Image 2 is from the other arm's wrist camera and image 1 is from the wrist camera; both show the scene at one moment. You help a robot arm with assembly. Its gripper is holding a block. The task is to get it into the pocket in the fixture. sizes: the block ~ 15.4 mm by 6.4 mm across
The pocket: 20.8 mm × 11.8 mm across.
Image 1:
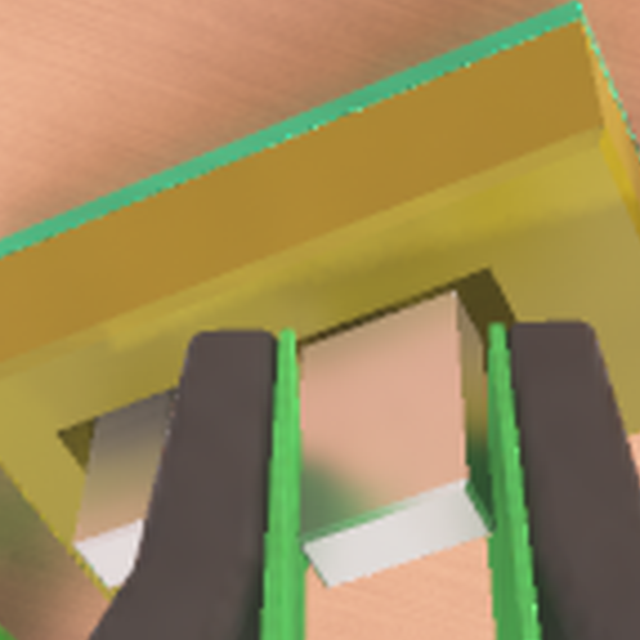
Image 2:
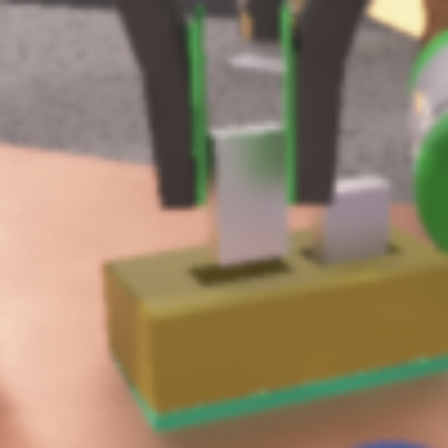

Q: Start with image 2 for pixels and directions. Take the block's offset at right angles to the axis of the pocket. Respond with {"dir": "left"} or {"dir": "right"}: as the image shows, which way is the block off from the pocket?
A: {"dir": "right"}

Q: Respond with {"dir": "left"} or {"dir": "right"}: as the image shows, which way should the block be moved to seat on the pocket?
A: {"dir": "left"}

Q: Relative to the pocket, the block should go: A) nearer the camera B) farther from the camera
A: B

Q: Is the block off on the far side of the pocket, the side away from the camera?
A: No

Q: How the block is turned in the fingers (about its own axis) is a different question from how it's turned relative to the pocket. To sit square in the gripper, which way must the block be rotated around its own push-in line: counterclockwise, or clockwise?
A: It must be rotated clockwise, by 23 degrees.

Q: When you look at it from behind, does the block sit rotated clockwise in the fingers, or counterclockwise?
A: counterclockwise
